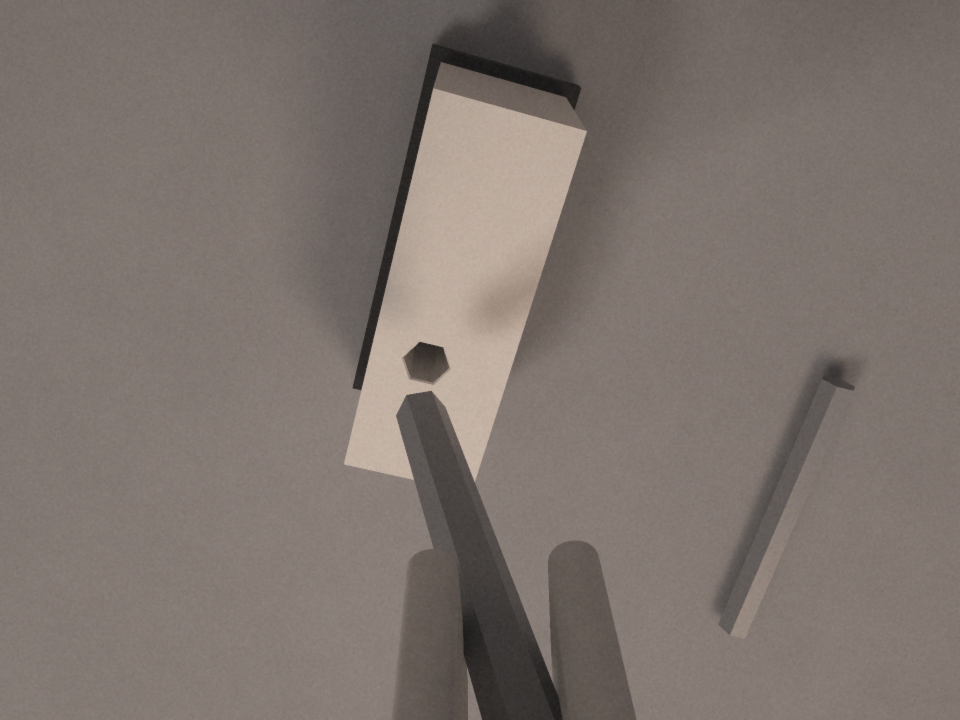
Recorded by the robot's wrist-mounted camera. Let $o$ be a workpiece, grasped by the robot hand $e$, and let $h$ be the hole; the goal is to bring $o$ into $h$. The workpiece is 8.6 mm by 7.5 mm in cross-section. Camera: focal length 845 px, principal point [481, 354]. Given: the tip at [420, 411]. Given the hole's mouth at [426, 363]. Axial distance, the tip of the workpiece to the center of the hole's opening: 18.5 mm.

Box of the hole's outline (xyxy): [404, 343, 448, 382]
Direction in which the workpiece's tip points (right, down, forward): [-0.23, -0.45, 0.86]
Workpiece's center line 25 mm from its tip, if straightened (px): [411, 497]
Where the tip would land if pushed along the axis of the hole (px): [426, 363]
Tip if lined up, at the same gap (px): [421, 410]

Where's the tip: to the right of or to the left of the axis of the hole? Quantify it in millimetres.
0.0 mm

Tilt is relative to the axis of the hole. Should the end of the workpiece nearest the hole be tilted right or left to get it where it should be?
right

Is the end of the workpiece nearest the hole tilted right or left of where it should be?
left

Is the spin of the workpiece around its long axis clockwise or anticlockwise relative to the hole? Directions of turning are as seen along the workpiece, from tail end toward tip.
Anticlockwise

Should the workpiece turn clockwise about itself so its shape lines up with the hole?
Yes
